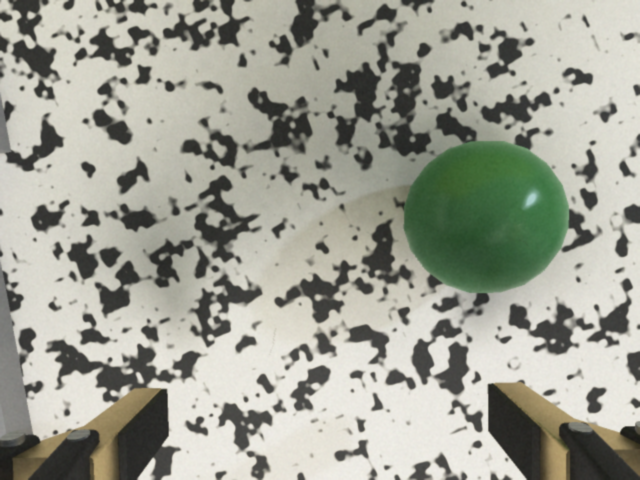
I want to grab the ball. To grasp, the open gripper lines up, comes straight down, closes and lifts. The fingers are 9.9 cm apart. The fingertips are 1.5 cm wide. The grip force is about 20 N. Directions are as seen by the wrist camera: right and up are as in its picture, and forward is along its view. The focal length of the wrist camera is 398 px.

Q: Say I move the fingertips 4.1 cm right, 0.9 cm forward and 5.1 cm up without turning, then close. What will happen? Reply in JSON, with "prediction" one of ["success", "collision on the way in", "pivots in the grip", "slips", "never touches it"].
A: {"prediction": "success"}

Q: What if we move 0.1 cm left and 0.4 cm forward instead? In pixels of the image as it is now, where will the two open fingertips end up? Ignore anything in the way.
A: (169, 406) and (477, 401)
